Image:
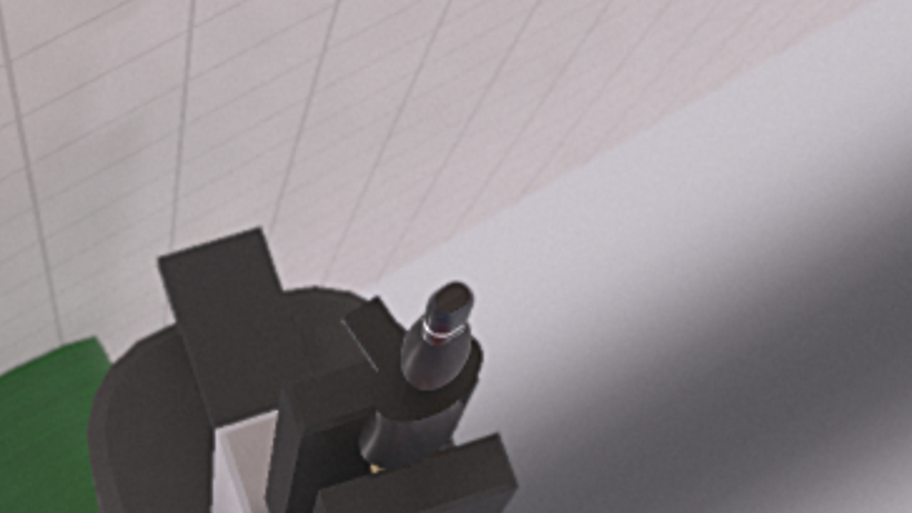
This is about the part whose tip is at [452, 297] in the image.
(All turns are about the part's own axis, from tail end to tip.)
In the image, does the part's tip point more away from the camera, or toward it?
Toward
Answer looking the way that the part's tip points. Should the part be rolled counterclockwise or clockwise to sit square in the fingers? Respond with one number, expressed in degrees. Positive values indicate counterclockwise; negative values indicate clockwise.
15.0
